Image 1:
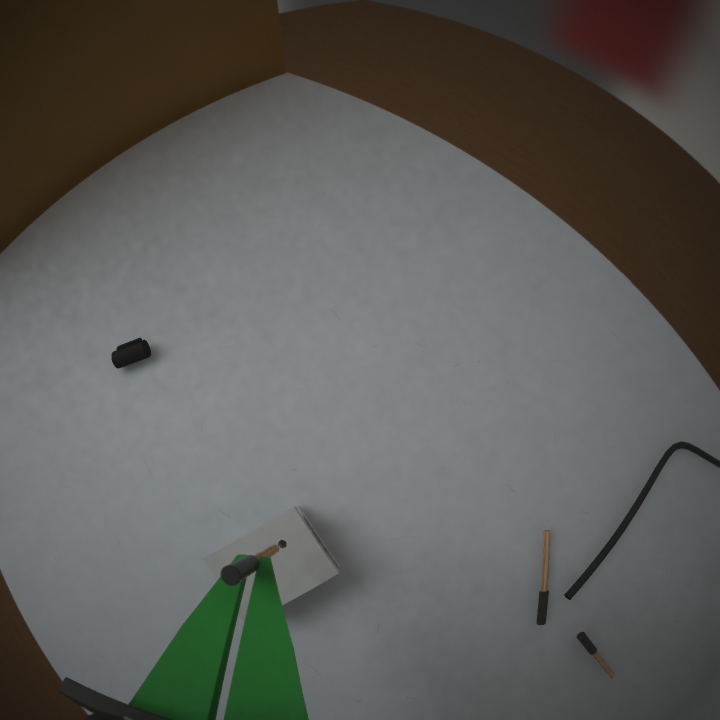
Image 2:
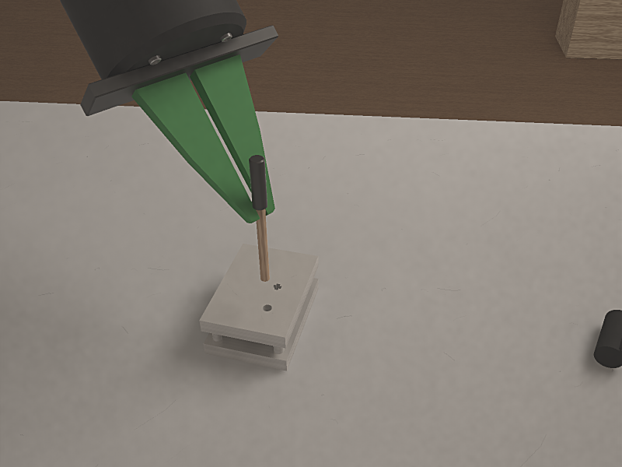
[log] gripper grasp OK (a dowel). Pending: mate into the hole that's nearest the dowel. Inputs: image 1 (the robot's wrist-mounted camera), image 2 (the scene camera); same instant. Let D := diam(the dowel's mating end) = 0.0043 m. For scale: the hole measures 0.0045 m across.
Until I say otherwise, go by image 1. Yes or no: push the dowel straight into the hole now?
Yes. It's lined up and straight, so push it straight in.
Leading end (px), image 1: (275, 548)
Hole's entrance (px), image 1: (282, 544)
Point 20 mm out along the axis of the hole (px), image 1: (274, 549)
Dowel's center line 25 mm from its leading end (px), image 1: (262, 556)
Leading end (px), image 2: (265, 279)
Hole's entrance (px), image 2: (267, 308)
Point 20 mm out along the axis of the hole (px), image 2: (264, 277)
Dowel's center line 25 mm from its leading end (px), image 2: (262, 236)
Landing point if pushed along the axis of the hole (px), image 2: (267, 307)
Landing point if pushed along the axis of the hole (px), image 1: (282, 544)
